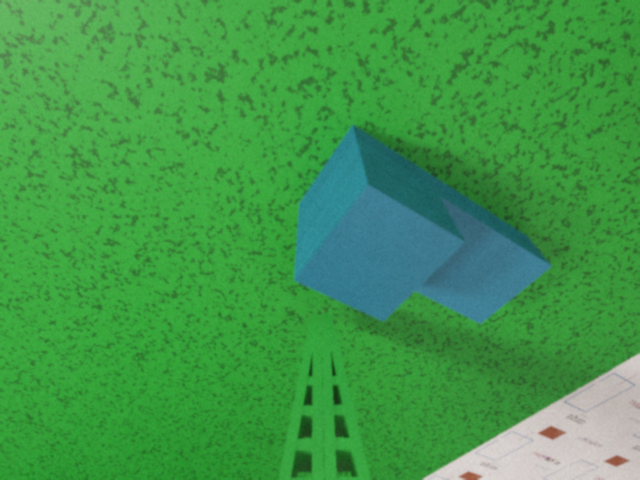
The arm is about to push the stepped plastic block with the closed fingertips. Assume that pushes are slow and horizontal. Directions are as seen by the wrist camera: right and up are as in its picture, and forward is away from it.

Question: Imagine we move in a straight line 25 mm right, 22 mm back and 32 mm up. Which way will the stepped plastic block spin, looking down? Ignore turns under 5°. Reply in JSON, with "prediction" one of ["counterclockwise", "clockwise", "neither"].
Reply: {"prediction": "neither"}

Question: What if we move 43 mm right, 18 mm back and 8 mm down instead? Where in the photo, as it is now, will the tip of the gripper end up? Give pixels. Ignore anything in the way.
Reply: [449, 361]
